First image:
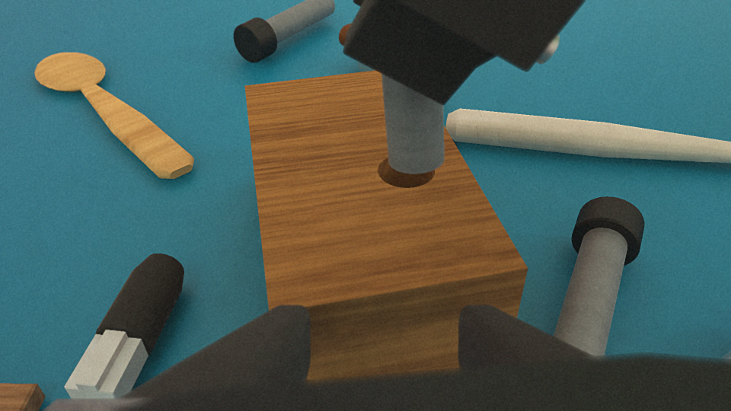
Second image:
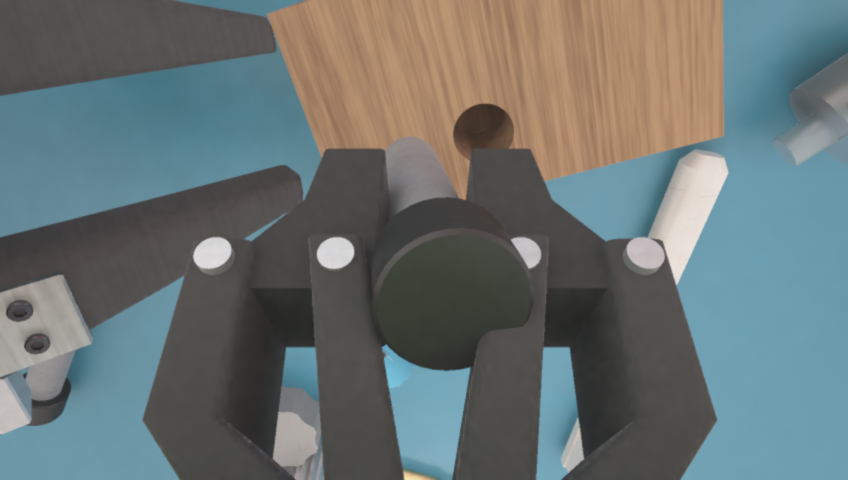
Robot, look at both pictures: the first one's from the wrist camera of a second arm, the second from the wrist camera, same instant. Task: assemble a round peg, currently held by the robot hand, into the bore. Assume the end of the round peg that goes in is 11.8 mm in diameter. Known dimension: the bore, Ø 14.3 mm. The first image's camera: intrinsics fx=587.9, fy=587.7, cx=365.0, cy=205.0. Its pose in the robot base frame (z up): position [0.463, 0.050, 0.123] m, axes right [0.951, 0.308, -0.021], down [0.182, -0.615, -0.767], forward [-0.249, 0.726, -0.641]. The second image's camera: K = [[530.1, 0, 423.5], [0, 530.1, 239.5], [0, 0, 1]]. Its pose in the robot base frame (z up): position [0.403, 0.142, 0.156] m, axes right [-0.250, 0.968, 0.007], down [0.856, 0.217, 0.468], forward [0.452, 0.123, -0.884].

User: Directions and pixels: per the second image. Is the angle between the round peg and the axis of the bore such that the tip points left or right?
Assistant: Left

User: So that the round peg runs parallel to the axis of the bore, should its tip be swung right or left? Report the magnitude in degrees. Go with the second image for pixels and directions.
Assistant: Right, 6.5 deg

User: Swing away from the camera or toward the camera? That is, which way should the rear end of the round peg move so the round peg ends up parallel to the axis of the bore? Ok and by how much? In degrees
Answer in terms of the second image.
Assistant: Away, 3.5 deg

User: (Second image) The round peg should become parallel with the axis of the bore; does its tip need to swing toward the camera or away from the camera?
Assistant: Toward
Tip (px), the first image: (416, 159)
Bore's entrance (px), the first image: (406, 170)
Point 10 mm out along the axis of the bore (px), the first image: (407, 136)
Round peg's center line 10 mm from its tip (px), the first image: (414, 116)
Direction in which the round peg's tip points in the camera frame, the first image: [0.09, 0.83, 0.55]
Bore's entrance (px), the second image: (483, 134)
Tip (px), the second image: (409, 164)
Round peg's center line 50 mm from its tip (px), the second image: (444, 272)
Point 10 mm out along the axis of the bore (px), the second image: (488, 147)
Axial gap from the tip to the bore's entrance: 15.5 mm
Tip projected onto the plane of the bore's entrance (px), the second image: (410, 142)
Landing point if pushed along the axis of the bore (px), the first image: (413, 214)
